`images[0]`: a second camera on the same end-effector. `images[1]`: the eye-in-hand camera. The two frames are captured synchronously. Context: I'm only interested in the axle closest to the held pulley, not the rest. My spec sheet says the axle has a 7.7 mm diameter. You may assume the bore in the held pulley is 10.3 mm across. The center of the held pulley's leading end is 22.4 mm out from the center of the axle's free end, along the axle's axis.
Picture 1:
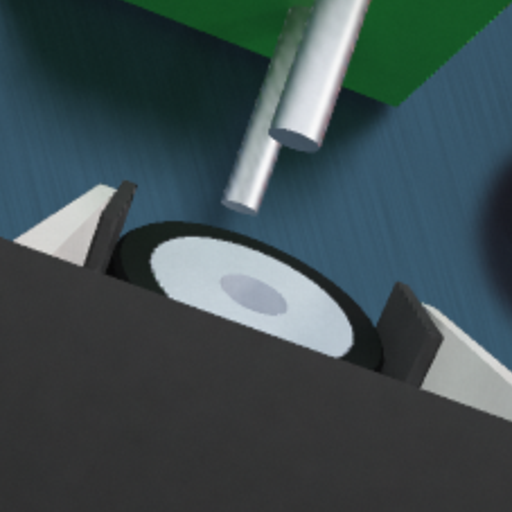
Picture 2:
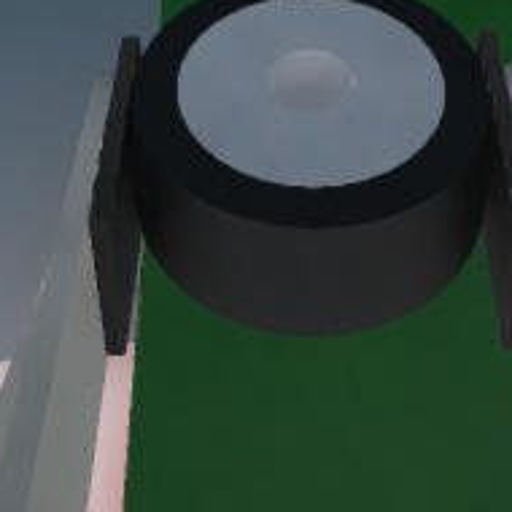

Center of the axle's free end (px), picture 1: [293, 140]
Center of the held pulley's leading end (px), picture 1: [254, 294]
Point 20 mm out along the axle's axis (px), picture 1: [247, 272]
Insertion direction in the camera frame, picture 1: [0.33, -0.94, 0.12]
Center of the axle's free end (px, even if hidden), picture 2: [325, 235]
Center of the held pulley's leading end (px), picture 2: [309, 180]
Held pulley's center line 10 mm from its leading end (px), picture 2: [310, 107]
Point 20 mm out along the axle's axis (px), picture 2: [326, 195]
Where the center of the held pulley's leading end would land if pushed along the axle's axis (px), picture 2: [310, 227]
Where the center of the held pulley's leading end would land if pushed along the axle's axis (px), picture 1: [305, 147]

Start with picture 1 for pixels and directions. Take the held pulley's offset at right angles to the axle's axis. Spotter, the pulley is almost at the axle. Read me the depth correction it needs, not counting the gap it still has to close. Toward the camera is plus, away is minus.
+1.2 mm

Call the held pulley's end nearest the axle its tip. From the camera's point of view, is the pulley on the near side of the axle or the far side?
The far side.

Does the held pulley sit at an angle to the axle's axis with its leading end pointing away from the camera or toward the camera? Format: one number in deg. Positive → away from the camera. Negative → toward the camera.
-33

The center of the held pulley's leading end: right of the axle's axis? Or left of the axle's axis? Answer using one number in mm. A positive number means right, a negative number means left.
1.8

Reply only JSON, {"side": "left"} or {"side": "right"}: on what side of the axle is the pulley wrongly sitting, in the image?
{"side": "right"}

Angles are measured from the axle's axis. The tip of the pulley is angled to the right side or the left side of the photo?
It is angled to the right side.
